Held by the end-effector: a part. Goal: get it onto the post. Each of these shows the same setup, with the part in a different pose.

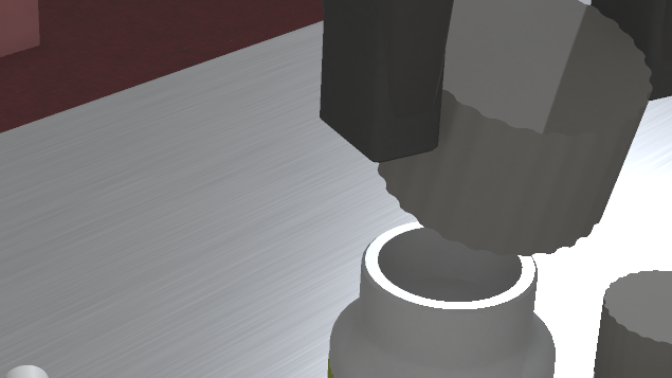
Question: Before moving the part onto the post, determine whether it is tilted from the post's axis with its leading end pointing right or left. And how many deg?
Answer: left, 10°

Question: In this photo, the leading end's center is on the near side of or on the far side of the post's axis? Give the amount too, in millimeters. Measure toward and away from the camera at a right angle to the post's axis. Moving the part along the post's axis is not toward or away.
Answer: near side, 5.8 mm

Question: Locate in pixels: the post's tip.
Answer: [450, 262]

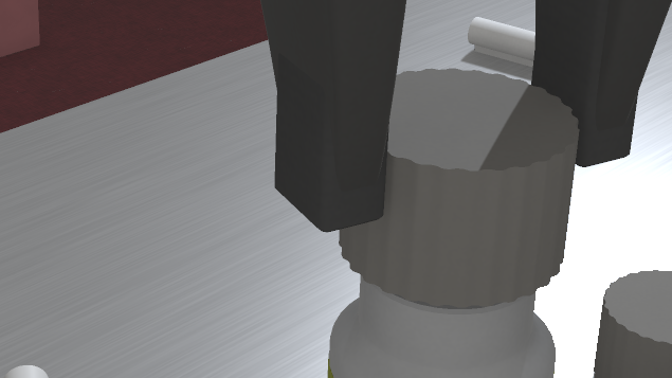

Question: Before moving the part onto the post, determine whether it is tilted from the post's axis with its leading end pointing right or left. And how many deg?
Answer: 0°

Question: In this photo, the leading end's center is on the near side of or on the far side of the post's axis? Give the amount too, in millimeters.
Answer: 0.0 mm

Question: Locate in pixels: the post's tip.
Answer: [450, 262]

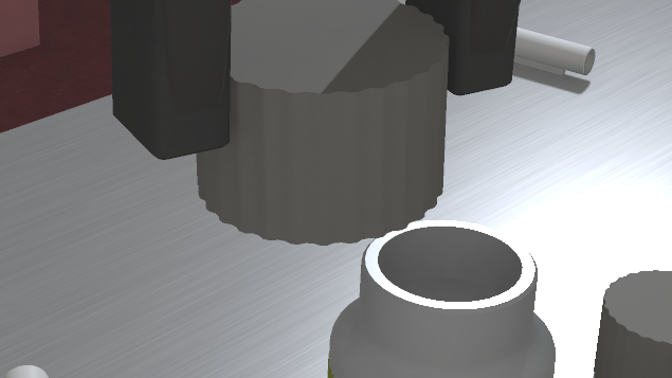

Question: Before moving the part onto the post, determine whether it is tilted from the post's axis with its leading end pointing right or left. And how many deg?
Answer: right, 2°

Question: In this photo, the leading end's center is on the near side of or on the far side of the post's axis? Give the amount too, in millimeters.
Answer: near side, 11.0 mm

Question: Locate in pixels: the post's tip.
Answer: [450, 262]

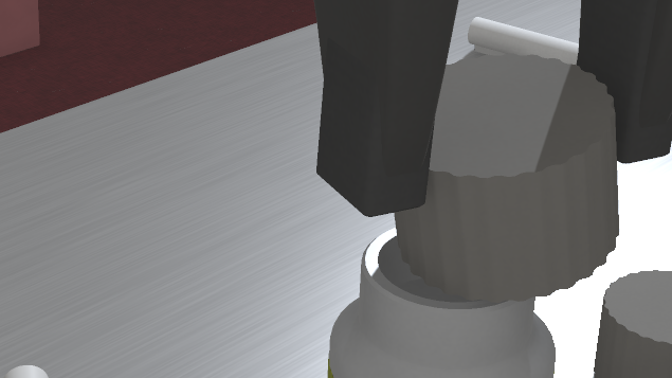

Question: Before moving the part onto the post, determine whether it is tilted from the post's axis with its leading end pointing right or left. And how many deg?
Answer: right, 9°

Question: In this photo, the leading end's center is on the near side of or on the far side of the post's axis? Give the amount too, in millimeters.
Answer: far side, 4.3 mm

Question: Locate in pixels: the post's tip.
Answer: [450, 262]

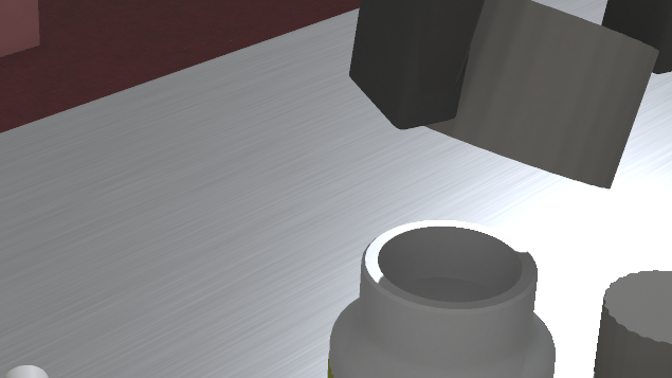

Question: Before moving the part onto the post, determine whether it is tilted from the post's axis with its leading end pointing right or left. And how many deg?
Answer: left, 14°

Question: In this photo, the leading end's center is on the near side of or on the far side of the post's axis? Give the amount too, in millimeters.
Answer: far side, 5.0 mm

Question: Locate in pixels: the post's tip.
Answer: [450, 262]

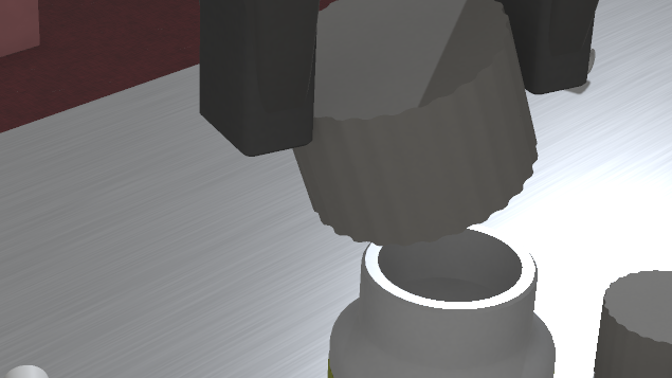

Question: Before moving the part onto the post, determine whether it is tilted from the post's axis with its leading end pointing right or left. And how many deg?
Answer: right, 16°

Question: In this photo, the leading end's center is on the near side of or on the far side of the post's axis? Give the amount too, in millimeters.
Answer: near side, 2.2 mm

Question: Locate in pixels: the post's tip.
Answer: [450, 262]

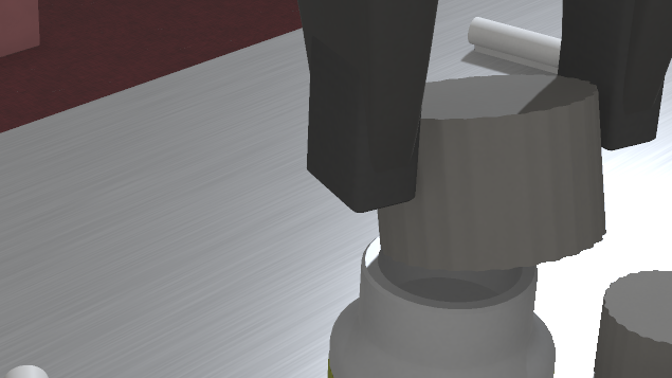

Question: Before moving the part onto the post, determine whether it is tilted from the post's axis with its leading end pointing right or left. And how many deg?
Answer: right, 9°

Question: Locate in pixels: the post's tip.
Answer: [450, 262]

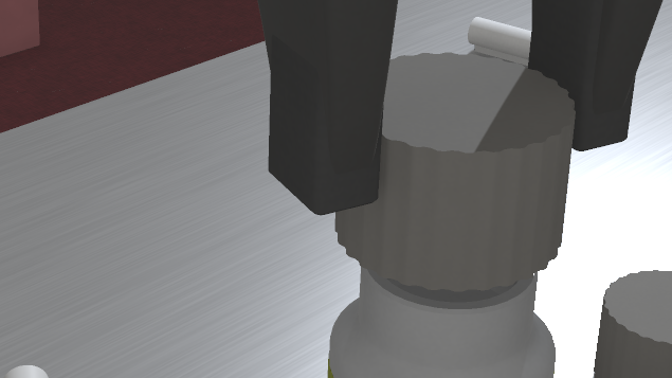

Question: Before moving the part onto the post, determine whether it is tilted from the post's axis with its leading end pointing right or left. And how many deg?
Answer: right, 1°

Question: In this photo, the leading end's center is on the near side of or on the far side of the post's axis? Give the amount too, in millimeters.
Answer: near side, 0.6 mm

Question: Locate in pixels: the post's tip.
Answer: [450, 262]
